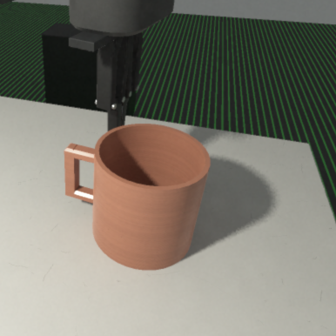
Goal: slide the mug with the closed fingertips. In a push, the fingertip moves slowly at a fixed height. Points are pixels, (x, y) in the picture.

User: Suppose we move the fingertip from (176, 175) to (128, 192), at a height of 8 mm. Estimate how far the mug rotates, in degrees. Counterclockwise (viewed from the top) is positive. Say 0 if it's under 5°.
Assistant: 27
